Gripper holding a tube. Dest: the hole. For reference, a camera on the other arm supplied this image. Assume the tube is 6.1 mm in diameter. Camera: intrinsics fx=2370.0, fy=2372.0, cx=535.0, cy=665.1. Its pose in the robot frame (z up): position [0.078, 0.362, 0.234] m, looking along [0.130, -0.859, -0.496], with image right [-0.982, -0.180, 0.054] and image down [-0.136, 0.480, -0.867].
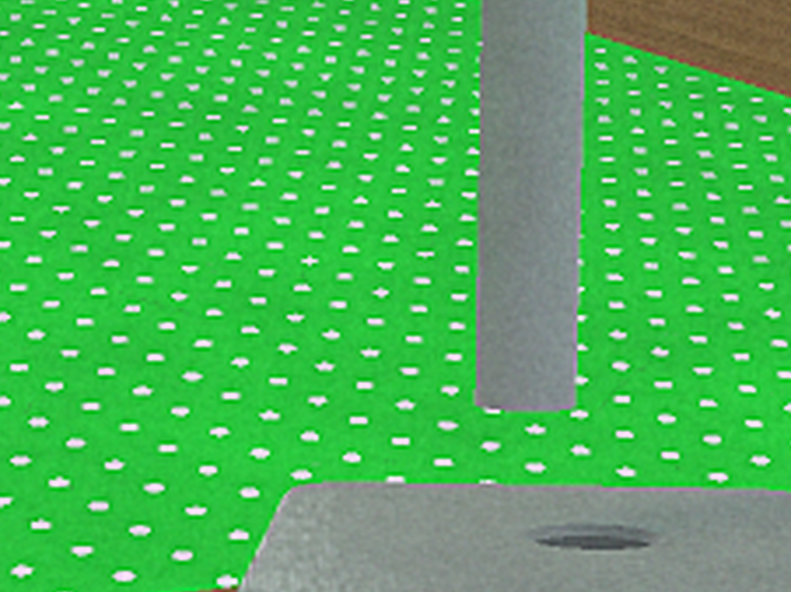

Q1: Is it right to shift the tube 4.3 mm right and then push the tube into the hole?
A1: Yes. It's already straight, so go ahead.

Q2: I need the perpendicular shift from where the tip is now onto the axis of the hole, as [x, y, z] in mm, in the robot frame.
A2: [-4.2, -0.8, 0.1]

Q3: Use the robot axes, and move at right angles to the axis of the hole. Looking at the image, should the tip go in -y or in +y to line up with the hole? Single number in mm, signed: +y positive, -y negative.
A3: -0.8

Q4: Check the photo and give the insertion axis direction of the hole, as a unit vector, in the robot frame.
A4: [-0.08, 0.27, -0.96]

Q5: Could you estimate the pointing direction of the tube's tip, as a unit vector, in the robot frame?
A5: [-0.08, 0.27, -0.96]
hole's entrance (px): [593, 536]
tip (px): [525, 405]
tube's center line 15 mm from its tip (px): [530, 149]
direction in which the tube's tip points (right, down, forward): [-0.02, 0.97, 0.23]
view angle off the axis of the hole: 80°
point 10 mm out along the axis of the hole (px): [598, 372]
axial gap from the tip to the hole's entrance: 7.9 mm
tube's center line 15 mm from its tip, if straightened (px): [530, 149]
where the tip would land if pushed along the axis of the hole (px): [522, 535]
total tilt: 0°
